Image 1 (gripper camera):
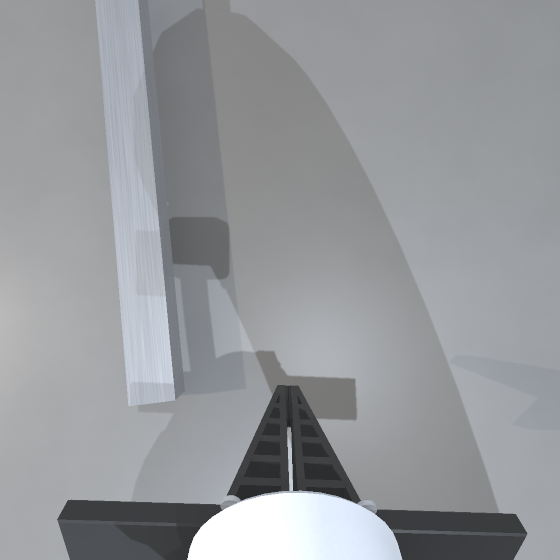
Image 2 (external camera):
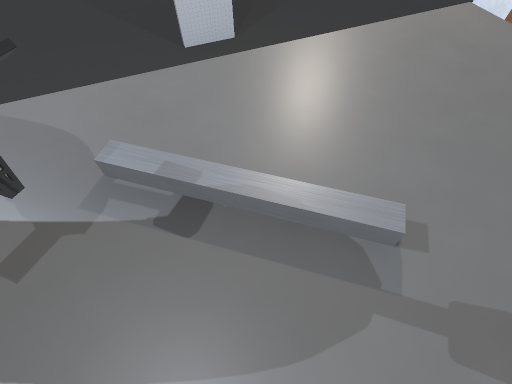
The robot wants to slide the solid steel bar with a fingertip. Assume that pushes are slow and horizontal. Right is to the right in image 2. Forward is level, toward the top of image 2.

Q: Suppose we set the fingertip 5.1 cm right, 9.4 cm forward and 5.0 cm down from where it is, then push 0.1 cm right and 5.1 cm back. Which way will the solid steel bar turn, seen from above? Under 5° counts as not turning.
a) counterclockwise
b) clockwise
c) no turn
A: a
